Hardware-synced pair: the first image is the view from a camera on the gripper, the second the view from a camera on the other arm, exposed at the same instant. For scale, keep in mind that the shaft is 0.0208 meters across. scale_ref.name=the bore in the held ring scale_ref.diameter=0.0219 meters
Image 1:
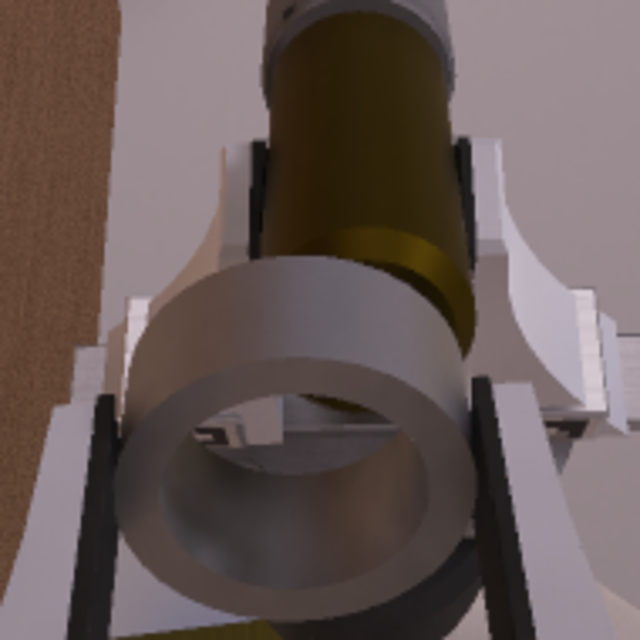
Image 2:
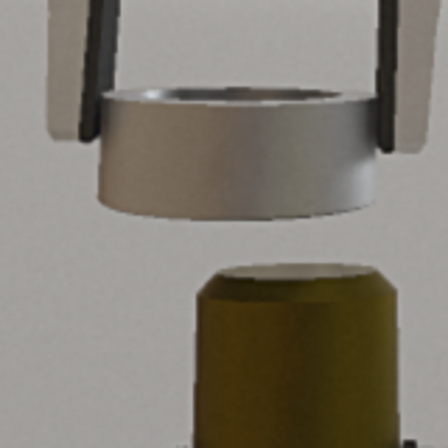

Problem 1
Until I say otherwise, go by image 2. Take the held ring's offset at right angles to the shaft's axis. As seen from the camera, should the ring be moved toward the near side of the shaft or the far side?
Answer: near
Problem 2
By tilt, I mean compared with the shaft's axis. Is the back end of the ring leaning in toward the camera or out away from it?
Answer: toward
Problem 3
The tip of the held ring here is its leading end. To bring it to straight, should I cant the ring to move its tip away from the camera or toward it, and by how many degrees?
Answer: Tip toward the camera, 6°
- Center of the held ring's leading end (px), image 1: [296, 383]
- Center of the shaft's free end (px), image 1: [366, 337]
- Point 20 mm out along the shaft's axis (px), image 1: [372, 517]
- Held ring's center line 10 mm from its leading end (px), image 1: [295, 486]
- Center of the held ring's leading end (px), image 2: [238, 198]
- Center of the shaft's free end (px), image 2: [297, 270]
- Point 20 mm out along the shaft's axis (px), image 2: [298, 73]
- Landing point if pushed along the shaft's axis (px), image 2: [237, 270]
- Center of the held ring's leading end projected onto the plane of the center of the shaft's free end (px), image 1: [298, 326]
